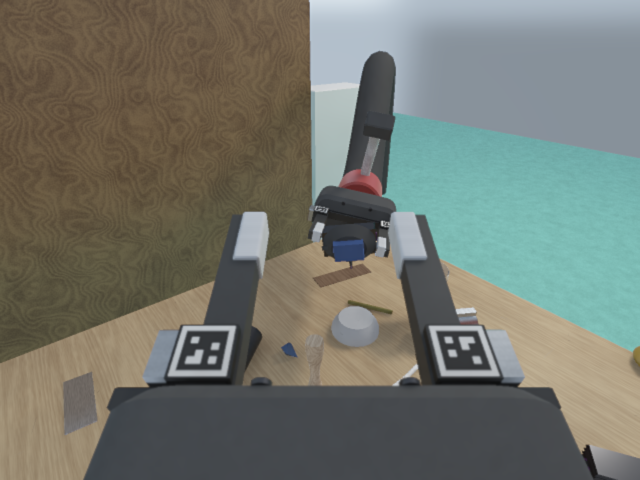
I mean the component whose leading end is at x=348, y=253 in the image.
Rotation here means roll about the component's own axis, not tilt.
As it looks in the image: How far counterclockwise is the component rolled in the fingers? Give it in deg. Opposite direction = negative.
18

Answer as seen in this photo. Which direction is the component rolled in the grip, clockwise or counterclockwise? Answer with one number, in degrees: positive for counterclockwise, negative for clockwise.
18

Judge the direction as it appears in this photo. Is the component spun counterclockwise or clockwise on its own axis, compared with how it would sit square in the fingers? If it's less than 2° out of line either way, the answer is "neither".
Counterclockwise
